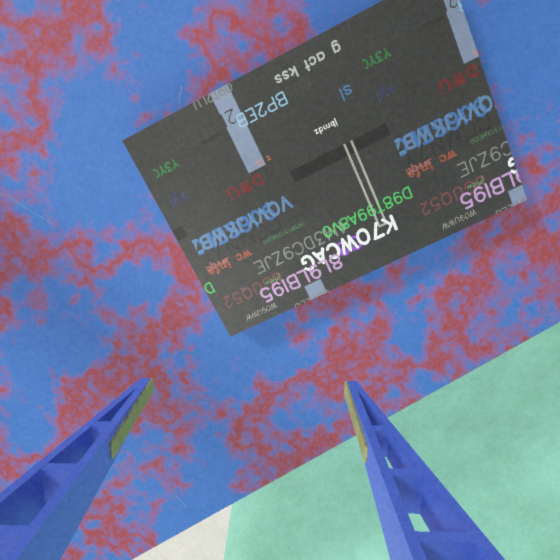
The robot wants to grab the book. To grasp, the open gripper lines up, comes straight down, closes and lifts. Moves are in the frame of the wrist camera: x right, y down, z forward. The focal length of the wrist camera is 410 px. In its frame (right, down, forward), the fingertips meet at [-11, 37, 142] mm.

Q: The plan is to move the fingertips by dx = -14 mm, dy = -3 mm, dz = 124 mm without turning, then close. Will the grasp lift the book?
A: No
